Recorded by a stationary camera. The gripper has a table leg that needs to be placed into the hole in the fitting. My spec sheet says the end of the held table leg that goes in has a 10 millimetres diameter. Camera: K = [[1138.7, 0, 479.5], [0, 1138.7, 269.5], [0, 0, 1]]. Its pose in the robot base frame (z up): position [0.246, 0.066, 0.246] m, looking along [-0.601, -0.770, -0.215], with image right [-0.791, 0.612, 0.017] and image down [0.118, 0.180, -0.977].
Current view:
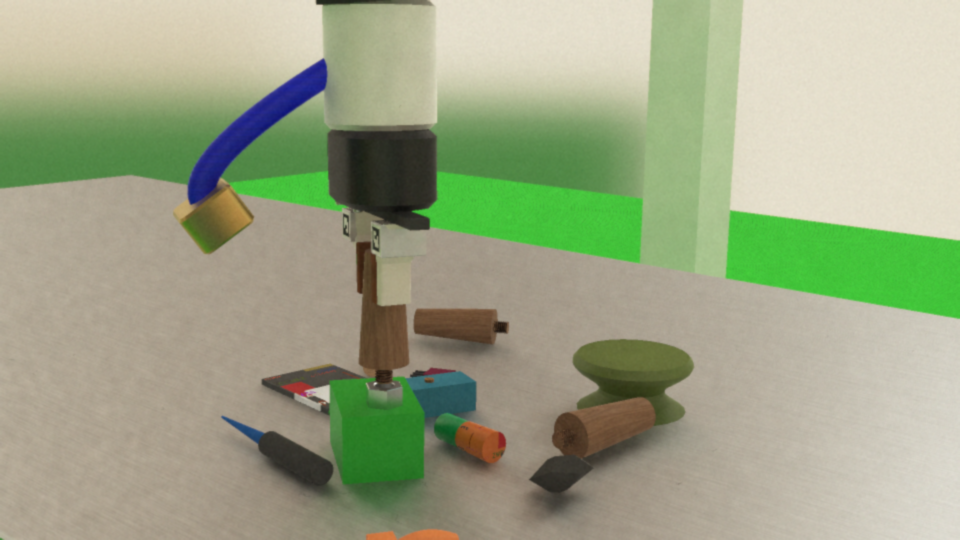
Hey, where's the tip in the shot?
(384, 381)

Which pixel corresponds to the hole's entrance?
(384, 384)

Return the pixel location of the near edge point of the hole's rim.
(384, 387)

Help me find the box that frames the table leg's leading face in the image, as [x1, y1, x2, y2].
[375, 378, 392, 384]

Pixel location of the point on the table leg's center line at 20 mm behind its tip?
(384, 346)

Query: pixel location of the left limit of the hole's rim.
(374, 384)

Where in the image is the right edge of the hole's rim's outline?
(394, 384)

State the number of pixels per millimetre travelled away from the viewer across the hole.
0.6

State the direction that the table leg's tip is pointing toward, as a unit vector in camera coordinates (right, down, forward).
[-0.02, 0.98, 0.21]

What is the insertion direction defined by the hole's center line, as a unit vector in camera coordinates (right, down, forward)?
[-0.02, 0.98, 0.21]

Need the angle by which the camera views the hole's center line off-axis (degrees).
72

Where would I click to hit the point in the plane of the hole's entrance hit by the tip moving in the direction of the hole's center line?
(384, 386)

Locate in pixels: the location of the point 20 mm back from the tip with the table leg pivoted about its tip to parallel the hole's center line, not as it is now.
(384, 346)

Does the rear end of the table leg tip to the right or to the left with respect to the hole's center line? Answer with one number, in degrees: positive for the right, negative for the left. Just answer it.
0

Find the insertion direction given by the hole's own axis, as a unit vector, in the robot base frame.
[0.00, 0.00, -1.00]

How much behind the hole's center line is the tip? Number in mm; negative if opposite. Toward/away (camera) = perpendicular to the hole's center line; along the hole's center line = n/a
-2.2

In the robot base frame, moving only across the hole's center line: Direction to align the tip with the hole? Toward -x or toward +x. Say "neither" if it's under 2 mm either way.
neither

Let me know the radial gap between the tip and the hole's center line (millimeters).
2.2
